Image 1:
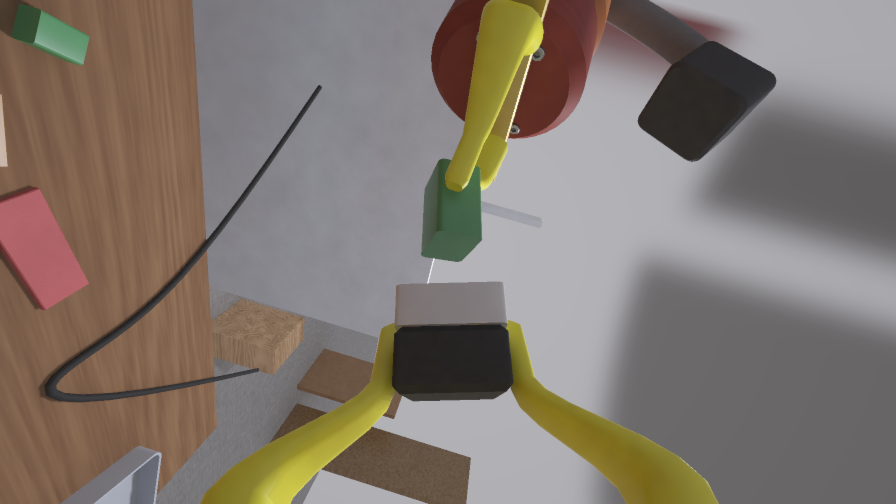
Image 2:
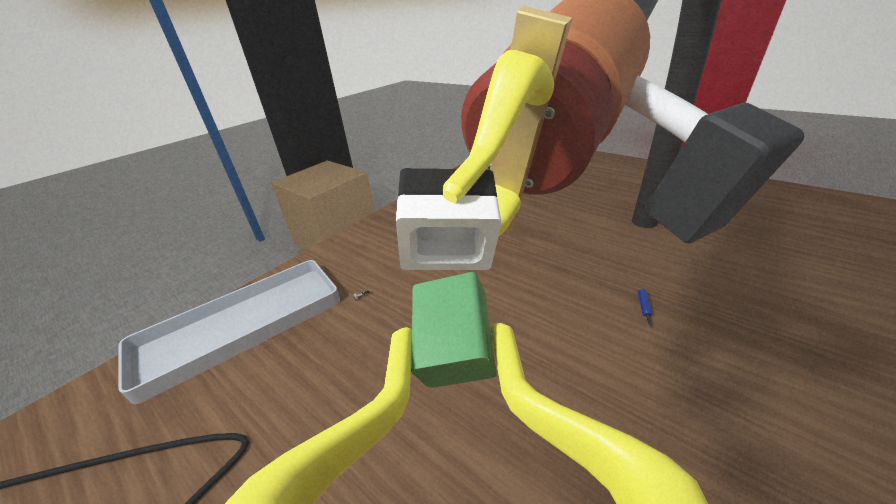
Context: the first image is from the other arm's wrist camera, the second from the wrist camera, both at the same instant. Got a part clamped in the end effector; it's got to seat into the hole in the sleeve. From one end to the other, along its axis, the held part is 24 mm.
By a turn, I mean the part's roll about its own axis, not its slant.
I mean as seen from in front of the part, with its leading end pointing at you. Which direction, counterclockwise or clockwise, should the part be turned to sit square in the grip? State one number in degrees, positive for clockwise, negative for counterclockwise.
-16
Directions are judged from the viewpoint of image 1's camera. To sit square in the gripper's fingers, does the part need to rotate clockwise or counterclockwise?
counterclockwise
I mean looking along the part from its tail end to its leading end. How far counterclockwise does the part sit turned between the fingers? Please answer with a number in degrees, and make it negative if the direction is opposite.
+16
